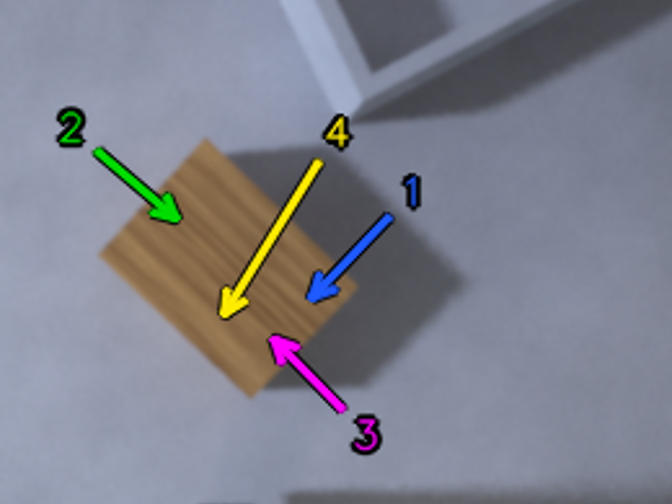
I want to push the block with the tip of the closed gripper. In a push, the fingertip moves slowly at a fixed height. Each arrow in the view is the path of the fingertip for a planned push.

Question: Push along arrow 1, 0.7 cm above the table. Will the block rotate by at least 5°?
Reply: Yes.
